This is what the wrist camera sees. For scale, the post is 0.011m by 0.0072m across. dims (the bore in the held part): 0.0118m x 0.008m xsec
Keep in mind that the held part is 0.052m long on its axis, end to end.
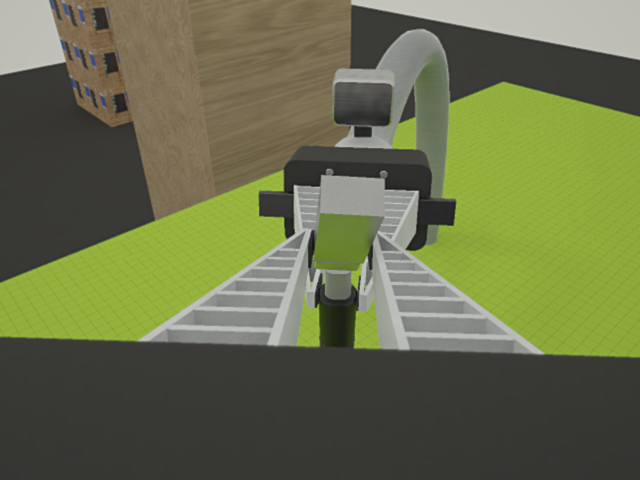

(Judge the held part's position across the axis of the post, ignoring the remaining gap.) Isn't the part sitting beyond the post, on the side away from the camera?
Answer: No
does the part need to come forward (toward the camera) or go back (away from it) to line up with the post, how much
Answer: back, 6 mm
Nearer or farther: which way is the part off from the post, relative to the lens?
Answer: Nearer
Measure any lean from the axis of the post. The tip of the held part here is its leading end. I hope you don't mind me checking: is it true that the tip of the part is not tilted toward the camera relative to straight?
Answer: Yes
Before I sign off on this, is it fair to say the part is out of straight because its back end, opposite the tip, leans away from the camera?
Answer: No
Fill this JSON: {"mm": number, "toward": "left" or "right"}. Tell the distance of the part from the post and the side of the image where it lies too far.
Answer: {"mm": 1, "toward": "left"}
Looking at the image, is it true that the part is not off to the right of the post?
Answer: Yes
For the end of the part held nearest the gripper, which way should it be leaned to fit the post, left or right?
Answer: left
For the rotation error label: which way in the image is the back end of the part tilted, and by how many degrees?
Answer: Right, 5°
